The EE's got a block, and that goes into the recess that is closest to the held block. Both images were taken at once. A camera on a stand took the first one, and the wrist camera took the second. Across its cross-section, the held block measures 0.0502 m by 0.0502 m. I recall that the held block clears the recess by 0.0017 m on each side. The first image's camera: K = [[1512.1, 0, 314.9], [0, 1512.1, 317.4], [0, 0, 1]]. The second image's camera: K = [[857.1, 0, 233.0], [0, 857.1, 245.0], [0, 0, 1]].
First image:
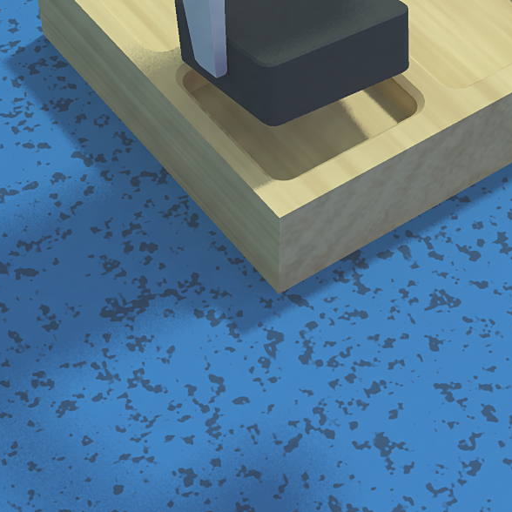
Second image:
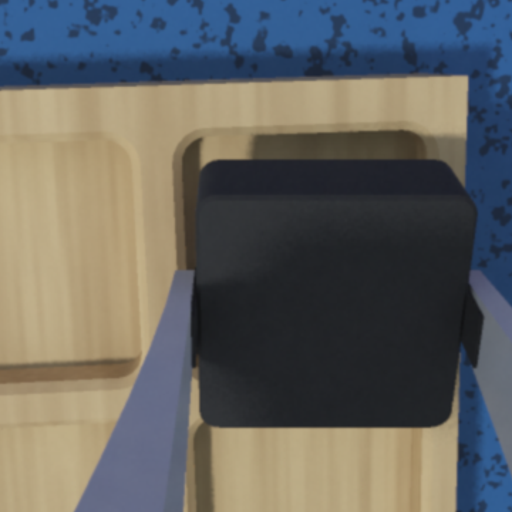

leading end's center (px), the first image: (294, 63)
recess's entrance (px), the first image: (299, 88)
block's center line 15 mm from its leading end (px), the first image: (290, 18)
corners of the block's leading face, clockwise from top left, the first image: (180, 58), (314, 5), (411, 69), (271, 129)
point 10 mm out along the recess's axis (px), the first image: (300, 63)
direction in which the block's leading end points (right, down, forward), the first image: [0.05, 0.76, 0.65]
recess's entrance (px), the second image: (307, 256)
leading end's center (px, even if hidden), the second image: (321, 272)
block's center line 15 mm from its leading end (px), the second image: (328, 307)
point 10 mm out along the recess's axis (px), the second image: (314, 267)
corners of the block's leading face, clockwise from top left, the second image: (202, 161), (450, 161), (426, 370), (206, 370)
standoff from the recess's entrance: 9.8 mm
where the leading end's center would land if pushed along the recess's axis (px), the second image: (313, 261)
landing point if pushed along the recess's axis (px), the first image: (293, 87)

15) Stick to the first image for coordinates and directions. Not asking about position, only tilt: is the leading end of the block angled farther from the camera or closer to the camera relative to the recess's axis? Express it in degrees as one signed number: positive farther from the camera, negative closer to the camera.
-12

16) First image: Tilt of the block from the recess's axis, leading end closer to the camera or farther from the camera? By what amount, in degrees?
12° closer

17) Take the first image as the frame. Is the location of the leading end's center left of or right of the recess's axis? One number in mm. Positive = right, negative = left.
-1.8

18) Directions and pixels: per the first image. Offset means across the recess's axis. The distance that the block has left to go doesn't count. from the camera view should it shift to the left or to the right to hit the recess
to the right

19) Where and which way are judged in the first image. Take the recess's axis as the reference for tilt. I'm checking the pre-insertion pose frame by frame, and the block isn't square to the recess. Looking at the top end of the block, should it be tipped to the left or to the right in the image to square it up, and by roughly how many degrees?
To the right, about 5°

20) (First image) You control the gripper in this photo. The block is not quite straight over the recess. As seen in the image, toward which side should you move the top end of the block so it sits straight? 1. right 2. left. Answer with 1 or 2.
1

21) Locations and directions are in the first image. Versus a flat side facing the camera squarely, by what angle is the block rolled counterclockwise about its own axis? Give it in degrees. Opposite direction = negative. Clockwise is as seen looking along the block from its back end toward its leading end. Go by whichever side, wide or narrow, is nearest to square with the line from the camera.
32

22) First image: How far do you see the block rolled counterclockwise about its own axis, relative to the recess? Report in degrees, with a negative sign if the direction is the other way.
-1

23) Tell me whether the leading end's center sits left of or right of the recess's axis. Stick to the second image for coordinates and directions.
right
